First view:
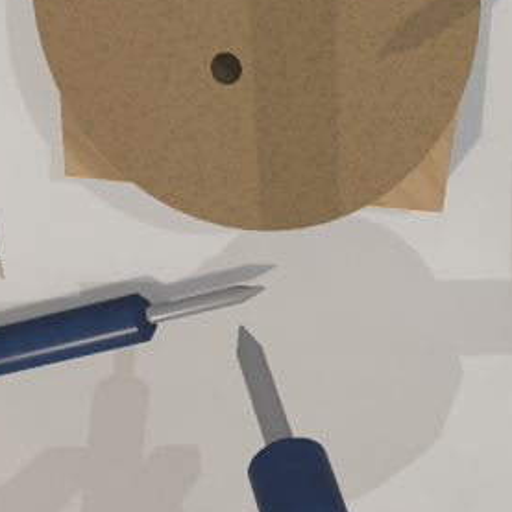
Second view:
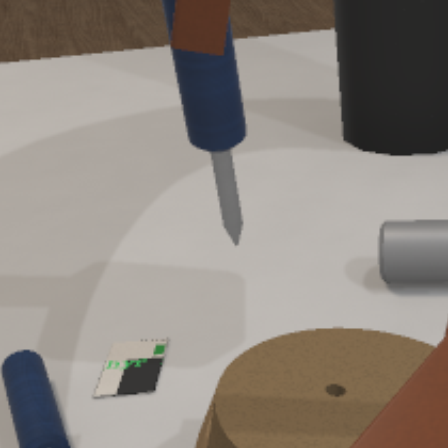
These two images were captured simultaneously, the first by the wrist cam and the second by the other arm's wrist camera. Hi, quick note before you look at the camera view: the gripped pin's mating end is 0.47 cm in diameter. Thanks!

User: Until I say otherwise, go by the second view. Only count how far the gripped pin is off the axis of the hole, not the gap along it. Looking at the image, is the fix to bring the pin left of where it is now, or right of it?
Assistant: The fix is to bring it right.

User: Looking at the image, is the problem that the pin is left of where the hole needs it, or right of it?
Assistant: It's left of it.

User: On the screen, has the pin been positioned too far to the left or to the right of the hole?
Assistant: It has been positioned too far to the left.

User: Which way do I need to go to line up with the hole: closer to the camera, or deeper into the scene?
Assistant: Deeper into the scene.

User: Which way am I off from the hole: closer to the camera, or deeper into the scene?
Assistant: Closer to the camera.

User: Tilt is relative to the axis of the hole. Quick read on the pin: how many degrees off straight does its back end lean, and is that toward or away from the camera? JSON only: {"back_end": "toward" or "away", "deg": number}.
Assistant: {"back_end": "toward", "deg": 17}

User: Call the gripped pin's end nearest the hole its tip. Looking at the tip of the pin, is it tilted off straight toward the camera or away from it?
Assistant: Away

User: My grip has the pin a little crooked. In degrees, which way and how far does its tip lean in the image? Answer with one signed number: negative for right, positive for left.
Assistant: -12°

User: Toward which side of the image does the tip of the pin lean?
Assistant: Right
